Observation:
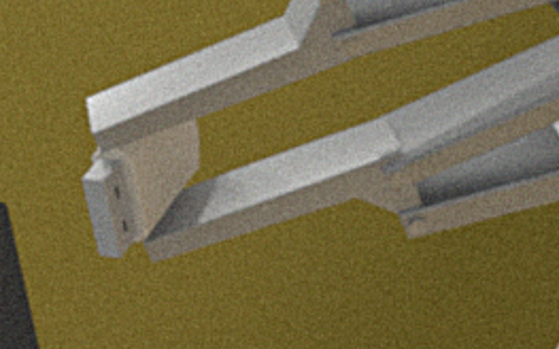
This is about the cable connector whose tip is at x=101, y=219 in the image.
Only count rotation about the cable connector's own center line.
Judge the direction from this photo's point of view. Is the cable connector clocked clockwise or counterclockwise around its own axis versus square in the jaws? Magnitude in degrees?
Clockwise, 9°
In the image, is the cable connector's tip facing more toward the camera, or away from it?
Toward
